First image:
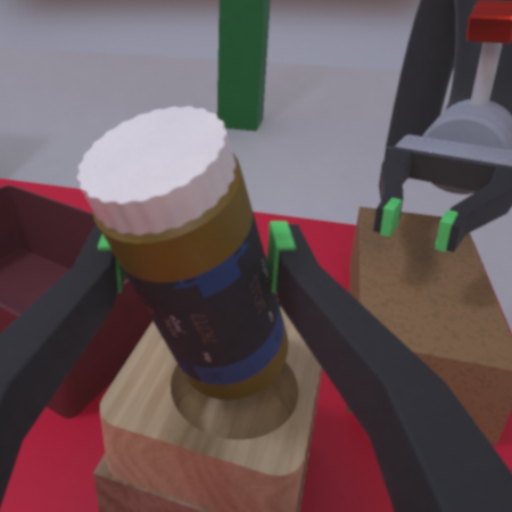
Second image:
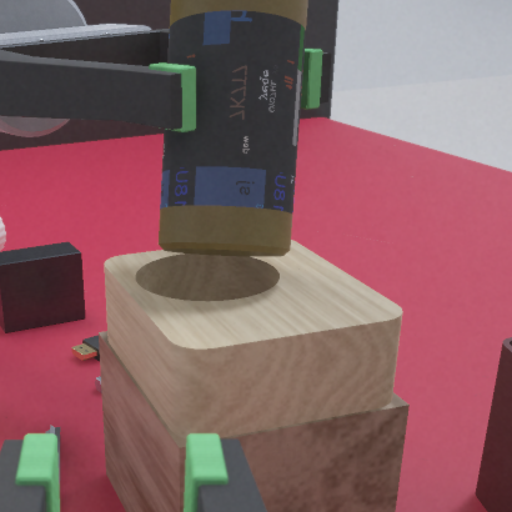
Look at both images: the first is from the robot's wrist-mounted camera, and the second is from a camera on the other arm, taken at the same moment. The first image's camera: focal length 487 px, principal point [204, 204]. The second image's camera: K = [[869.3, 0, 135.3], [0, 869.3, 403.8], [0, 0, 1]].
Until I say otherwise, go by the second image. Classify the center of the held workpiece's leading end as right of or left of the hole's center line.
right
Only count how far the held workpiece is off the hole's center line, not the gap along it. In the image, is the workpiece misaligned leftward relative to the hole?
No
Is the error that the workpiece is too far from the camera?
No
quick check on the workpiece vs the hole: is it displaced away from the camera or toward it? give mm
toward the camera, 6.9 mm
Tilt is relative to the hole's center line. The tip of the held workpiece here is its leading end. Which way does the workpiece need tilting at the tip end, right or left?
Right
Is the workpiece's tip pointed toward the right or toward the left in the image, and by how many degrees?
Toward the left, 3°
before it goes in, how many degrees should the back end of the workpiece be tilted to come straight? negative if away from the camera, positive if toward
+21°
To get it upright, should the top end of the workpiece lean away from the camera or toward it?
toward
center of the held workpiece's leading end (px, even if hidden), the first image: [233, 348]
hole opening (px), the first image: [234, 383]
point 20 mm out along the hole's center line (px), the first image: [235, 347]
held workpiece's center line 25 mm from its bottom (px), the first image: [219, 315]
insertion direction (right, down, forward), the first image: [-0.01, 0.89, 0.45]
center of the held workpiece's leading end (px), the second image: [223, 252]
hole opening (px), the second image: [207, 275]
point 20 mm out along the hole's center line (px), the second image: [207, 222]
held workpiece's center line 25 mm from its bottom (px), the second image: [227, 182]
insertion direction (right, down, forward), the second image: [0.03, 0.88, 0.47]
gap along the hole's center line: 10.9 mm
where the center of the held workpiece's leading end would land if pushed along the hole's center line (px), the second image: [223, 281]
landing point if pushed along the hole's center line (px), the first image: [233, 367]
